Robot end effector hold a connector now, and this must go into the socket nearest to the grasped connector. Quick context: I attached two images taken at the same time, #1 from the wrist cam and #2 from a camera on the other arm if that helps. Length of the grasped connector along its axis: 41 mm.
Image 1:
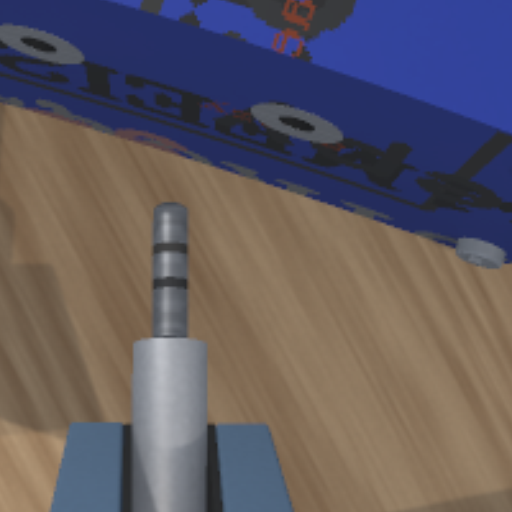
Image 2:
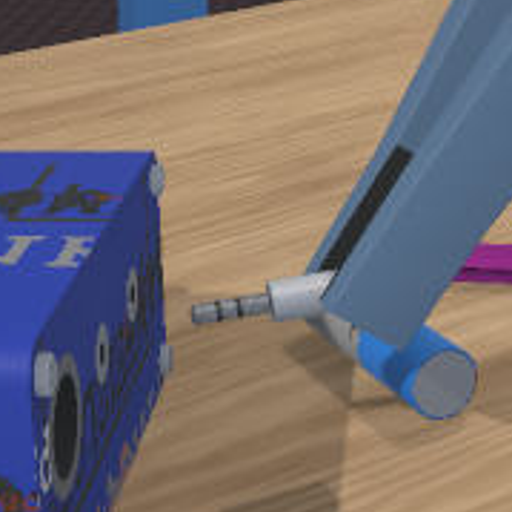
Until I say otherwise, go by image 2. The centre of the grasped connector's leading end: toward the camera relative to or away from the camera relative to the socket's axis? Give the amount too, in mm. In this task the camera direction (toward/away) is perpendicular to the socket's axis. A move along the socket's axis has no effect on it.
9 mm toward
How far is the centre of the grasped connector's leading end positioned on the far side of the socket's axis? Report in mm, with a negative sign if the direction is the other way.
-9
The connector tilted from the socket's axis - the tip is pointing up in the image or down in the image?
down
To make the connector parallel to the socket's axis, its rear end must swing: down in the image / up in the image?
down
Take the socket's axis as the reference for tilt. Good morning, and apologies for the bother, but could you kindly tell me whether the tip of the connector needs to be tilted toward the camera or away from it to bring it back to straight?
Away
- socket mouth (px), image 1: (296, 123)
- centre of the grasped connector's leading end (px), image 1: (170, 205)
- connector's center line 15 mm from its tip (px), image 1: (170, 354)
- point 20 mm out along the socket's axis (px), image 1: (237, 309)
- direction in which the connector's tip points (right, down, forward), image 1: [0.01, -1.00, 0.05]
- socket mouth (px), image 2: (132, 294)
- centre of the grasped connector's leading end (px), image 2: (191, 315)
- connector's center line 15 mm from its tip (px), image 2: (276, 301)
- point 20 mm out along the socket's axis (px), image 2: (243, 296)
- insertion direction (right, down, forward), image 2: [-0.98, 0.00, 0.18]
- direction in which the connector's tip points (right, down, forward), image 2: [-0.98, 0.16, -0.09]
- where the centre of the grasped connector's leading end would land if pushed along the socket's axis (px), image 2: (122, 314)
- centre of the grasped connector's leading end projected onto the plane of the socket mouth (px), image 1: (207, 95)
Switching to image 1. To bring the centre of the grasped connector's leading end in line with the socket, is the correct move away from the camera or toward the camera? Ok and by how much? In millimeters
0 mm
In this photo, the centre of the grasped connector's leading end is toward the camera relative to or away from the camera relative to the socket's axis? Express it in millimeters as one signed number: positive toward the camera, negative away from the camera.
0
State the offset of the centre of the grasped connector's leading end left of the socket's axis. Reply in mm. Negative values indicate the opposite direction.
9
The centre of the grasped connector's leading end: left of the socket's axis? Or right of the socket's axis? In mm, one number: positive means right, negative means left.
-9
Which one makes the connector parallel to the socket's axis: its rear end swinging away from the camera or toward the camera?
away
